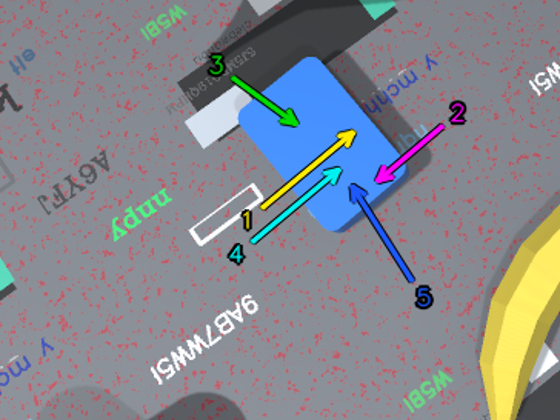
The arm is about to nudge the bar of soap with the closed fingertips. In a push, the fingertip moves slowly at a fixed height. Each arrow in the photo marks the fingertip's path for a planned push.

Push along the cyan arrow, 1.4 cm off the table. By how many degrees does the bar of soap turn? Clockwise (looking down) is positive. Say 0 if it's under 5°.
-24
